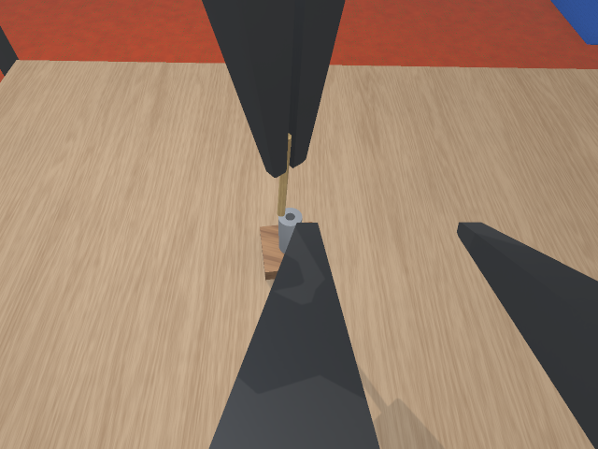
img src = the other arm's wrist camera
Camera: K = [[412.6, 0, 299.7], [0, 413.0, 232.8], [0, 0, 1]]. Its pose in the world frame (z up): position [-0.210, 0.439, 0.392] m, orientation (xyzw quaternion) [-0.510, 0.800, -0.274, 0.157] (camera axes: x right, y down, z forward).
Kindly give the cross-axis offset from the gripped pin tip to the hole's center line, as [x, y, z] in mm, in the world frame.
[1.7, -6.2, 0.0]
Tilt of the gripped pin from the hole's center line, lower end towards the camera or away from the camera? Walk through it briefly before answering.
Lower end at (281, 213)
20 mm back along its center line: (282, 189)
If it were straight, that would be at (280, 187)
The difference has a component of 1.3 px towards the camera
At about 1.49 px/mm, that's 1.3 / 1.49 = 0.9 mm
Its top leans asin(0.9 / 20) = 3° that way, so its lower end points away from the camera
So: away
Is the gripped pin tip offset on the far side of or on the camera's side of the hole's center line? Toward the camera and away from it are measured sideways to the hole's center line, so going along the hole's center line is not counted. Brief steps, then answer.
Lower end at (281, 213), hole at (290, 216)
Gap along the axis ≈ 7.7 mm
Pushed straight in, it lands at (281, 222)
Its miss has a component of 5.8 px towards the camera
Scale that way ≈ 1.42 px/mm
Offset = 5.8 / 1.42 = 4.1 mm
So: camera's side
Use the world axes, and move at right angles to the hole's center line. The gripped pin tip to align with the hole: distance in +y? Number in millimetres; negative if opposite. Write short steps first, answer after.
Move right ≈ 5.0 mm, along [-0.41, -0.91, 0.00]
Move away from the camera ≈ 4.1 mm, along [0.91, -0.41, 0.00]
y: 5.0 × -0.91 + 4.1 × -0.41 = -6.2 mm
So: -6.2
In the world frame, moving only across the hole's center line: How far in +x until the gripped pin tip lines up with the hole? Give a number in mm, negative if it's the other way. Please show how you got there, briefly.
Move right ≈ 5.0 mm, along [-0.41, -0.91, 0.00]
Move away from the camera ≈ 4.1 mm, along [0.91, -0.41, 0.00]
x: 5.0 × -0.41 + 4.1 × 0.91 = 1.7 mm
So: 1.7
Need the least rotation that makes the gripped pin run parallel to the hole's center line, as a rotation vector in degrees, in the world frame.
[-2, 3, 0]
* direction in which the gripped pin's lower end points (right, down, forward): [-0.08, 0.56, 0.82]
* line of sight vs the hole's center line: 39 degrees
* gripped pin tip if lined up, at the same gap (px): (290, 207)
